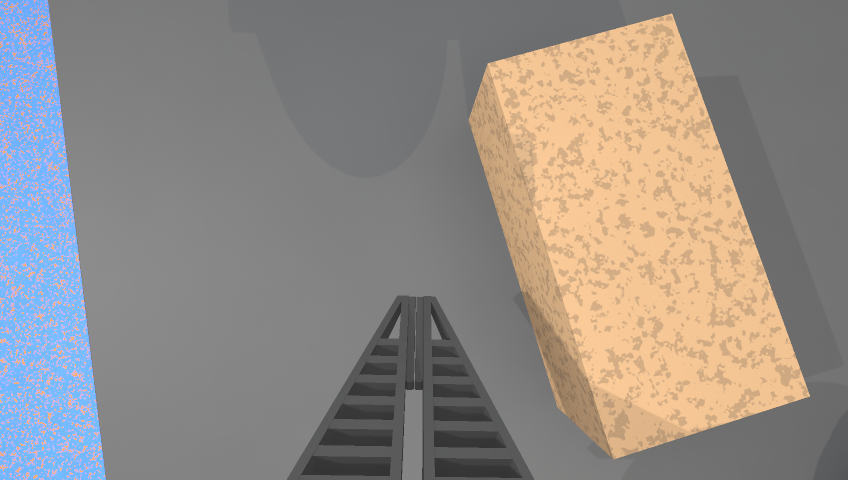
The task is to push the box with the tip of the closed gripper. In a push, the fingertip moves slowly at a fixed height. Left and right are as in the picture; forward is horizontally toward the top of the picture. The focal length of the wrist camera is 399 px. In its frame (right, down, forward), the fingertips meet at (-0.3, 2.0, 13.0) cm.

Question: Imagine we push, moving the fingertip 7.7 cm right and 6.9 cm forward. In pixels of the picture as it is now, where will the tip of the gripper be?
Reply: (640, 99)

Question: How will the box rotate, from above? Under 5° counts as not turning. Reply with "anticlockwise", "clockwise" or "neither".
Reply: clockwise
